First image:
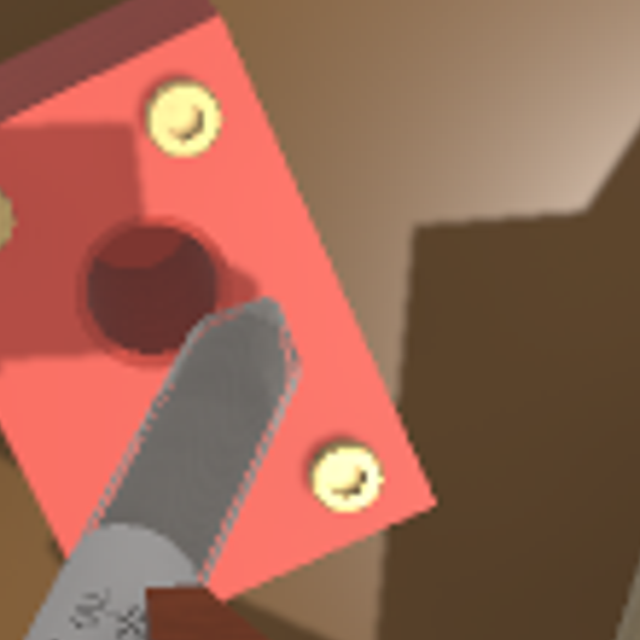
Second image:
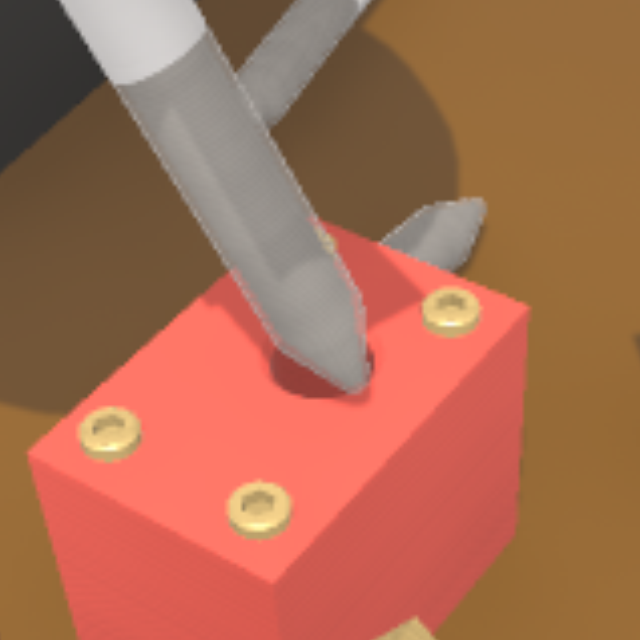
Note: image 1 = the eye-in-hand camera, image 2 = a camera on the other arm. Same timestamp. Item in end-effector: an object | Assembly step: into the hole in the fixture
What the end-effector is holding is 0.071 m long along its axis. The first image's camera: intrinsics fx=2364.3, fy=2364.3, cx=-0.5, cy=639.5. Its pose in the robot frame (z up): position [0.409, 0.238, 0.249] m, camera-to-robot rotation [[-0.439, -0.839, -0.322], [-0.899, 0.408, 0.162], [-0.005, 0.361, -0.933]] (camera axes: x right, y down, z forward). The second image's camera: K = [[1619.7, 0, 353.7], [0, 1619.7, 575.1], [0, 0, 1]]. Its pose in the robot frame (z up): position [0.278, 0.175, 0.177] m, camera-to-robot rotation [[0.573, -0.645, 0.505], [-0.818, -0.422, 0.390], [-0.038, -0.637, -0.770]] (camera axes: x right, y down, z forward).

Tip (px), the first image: (267, 310)
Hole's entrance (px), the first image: (153, 292)
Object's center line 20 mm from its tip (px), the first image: (196, 453)
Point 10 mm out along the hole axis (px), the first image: (161, 323)
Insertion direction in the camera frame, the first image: [0.00, -0.36, 0.93]
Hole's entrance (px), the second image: (321, 355)
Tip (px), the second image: (358, 386)
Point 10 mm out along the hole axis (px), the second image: (315, 273)
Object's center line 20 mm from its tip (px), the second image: (251, 208)
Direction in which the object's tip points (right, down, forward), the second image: [0.44, 0.67, 0.59]
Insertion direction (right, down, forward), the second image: [0.04, 0.64, 0.77]
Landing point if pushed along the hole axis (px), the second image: (359, 410)
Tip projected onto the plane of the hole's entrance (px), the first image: (263, 300)

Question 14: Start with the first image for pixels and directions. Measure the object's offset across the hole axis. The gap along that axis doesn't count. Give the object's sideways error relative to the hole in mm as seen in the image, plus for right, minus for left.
+8 mm

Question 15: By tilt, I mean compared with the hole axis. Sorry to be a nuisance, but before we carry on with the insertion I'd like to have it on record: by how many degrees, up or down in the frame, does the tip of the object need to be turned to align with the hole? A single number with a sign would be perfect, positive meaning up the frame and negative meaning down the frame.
-17°

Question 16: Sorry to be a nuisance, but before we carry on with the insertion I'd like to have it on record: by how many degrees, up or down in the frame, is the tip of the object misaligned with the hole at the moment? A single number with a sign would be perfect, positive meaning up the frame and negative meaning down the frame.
+17°

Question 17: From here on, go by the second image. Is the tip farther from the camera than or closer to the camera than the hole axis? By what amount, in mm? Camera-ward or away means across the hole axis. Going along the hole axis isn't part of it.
8 mm closer

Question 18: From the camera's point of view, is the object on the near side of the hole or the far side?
The near side.

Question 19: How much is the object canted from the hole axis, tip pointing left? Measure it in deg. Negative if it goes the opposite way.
-24

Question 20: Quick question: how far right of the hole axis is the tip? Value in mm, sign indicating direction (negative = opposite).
+3
